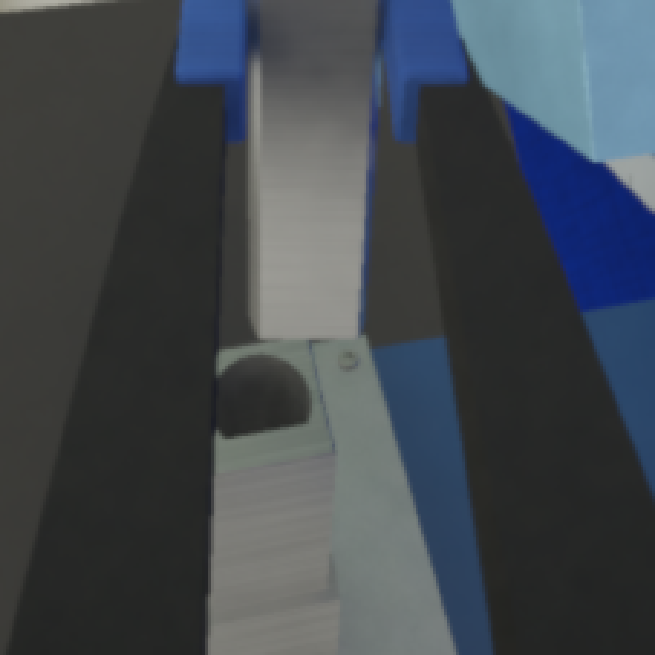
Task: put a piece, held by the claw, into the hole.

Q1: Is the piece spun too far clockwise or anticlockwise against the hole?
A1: clockwise

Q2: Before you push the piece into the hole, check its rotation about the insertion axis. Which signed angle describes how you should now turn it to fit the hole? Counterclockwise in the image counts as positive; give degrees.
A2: +11°

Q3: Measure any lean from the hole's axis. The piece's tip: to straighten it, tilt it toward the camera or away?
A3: Away, by 2°.

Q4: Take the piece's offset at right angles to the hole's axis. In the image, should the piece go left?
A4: Yes

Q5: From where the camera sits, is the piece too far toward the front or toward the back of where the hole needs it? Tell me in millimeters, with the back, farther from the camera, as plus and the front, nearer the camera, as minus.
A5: -9.0 mm

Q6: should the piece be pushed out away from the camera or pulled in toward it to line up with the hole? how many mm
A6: pushed out away from the camera, 9.0 mm
